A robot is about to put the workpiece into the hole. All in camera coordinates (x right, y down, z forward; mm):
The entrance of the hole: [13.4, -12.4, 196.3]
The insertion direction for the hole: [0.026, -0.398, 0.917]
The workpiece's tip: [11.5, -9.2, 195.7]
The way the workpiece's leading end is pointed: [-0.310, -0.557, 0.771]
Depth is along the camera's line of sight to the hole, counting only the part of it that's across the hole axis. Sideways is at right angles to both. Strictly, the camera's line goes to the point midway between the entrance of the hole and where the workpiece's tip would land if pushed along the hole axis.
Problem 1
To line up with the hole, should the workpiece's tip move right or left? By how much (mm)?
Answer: Right, 2.1 mm
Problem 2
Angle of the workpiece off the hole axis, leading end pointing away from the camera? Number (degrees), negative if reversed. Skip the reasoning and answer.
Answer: -15
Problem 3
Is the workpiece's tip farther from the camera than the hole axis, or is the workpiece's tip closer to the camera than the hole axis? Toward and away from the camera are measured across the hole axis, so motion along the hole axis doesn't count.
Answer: Farther
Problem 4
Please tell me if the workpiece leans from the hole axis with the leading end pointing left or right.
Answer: Left
